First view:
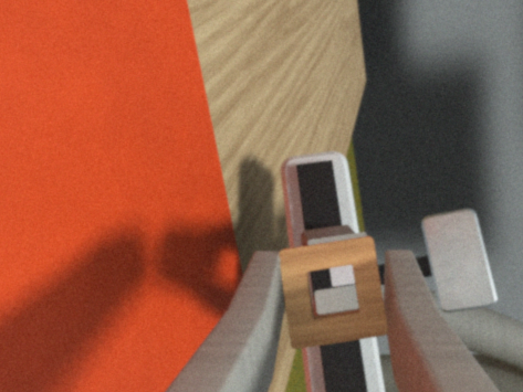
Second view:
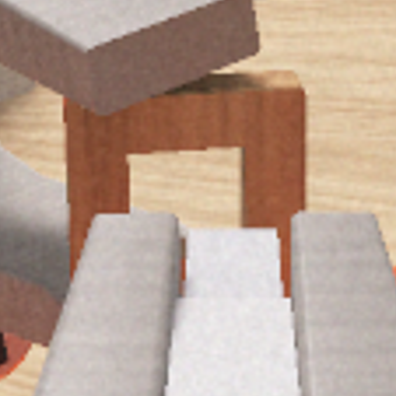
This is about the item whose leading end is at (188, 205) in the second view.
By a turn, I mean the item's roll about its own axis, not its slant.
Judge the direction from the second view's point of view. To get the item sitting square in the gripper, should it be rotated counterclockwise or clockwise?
counterclockwise
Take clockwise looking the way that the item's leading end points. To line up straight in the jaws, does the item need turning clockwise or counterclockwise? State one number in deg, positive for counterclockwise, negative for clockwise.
-8
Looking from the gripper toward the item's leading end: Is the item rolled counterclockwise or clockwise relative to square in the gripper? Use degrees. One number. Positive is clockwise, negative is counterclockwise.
-8
